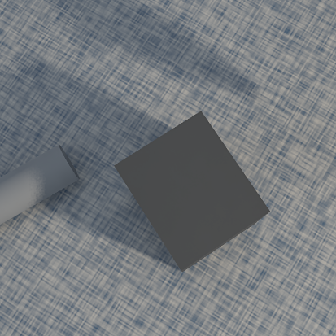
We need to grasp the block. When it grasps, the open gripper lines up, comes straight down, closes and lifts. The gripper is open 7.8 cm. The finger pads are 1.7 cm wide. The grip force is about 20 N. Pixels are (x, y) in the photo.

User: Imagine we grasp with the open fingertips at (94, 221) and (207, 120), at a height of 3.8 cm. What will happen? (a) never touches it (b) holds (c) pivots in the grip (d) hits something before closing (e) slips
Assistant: b
